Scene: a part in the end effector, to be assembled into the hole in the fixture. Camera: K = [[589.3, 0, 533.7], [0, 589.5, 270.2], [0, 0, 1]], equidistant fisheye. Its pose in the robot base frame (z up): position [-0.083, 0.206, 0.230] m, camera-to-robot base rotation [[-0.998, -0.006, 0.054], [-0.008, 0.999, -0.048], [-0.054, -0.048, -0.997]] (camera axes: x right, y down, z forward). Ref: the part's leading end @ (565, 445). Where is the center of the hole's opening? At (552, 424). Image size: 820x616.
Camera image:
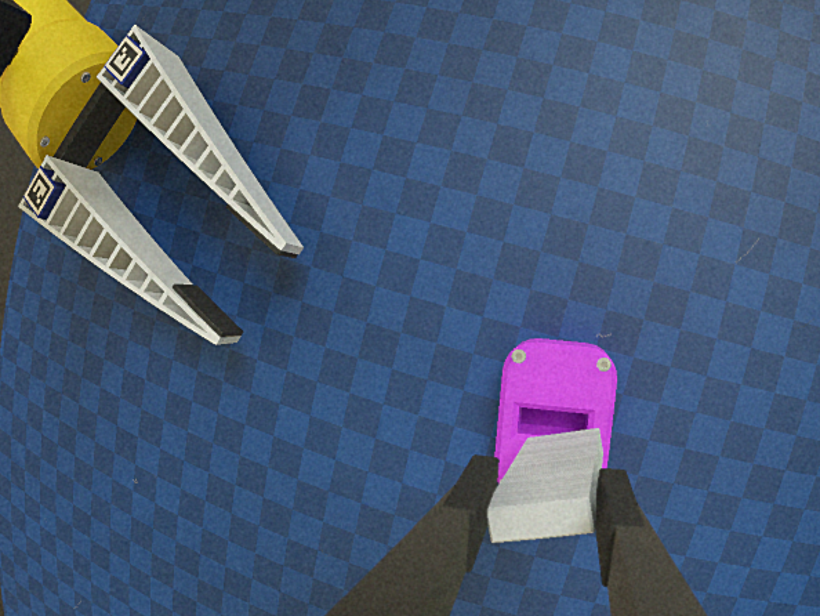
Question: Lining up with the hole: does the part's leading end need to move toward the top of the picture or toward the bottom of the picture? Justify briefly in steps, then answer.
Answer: Tip at (565, 445), hole at (552, 424)
Gap along the axis ≈ 12.3 mm
Pushed straight in, it lands at (565, 436)
Its miss has a component of 11.9 px toward the bottom of the picture
Scale that way ≈ 2.69 px/mm
Offset = 11.9 / 2.69 = 4.4 mm
Answer: up
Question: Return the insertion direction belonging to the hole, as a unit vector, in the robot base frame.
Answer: [0.00, 0.00, -1.00]
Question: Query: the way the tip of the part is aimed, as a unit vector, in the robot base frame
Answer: [-0.09, -0.02, -1.00]
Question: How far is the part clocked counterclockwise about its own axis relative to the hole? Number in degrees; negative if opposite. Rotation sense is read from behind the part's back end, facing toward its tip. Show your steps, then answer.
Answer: Across its tip, its midline runs from (532, 449) to (599, 440)
Matched to the hole, that would run from (532, 441) to (599, 449)
So it's rolled about 15° counterclockwise
Answer: 15
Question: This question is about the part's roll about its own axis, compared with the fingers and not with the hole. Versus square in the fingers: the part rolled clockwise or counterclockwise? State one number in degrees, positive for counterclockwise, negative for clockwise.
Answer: 15
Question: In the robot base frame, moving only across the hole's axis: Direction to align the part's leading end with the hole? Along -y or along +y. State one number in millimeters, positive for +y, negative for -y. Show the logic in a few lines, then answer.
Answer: Move right ≈ -4.7 mm, along [-1.00, -0.01, 0.00]
Move toward the bottom of the picture ≈ -4.4 mm, along [-0.01, 1.00, 0.00]
y: -4.7 × -0.01 + -4.4 × 1.0 = -4.4 mm
Answer: -4.4
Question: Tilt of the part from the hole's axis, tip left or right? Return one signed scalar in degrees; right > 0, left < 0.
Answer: 5
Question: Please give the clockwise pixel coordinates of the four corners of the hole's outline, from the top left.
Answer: (518, 407), (589, 414), (586, 441), (516, 434)
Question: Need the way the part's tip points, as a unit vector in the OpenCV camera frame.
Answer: [0.14, 0.02, 0.99]
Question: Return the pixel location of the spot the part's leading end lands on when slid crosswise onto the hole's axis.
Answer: (551, 432)
